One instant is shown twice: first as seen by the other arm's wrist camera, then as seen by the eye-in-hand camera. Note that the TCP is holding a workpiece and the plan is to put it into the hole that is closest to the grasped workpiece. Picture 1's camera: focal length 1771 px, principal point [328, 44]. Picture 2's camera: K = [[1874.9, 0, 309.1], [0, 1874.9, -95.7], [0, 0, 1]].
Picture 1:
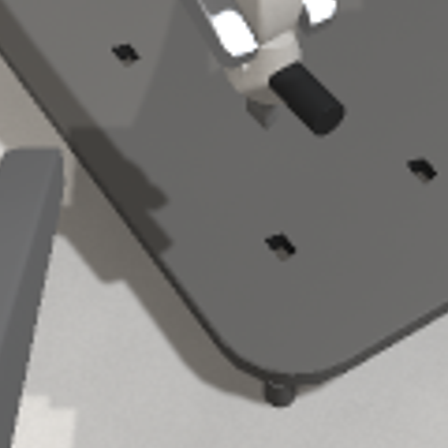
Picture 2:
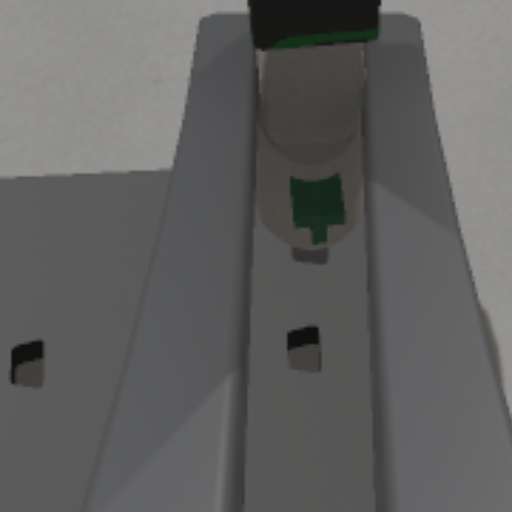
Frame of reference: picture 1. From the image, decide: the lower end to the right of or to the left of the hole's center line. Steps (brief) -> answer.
Lower end at [263, 115], hole at [281, 246]
Gap along the axis ≈ 27.6 mm
Pushed straight in, it lands at [265, 227]
Its miss has a component of 16.2 px to the left
Scale that way ≈ 6.4 px/mm
Offset = 16.2 / 6.4 = 2.5 mm
Final answer: left
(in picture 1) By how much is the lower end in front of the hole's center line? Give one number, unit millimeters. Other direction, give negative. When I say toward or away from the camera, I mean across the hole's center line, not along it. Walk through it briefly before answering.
Picture 1: lower end at [263, 115], hole at [281, 246]
Picture 2: lower end at [307, 241], hole at [303, 349]
Let g be the gap along the axis, d the offset away from picture 1's camera, and s the offset to the right in picture 1
s ≈ -2.5 mm
In picture 1 it looks 18.9 mm out along the axis: 0.58 g + 0.82 d + 0.01 s = 18.9
In picture 2 it looks 9.1 mm out along the axis: 0.47 g - 0.77 d + 0.44 s = 9.1
Solving: g = 27.6 mm, d = 3.6 mm
Final answer: -3.6
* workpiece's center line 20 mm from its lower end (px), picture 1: [262, 22]
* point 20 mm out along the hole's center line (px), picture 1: [281, 167]
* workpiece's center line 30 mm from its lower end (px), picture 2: [307, 30]
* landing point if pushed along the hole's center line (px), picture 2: [308, 390]
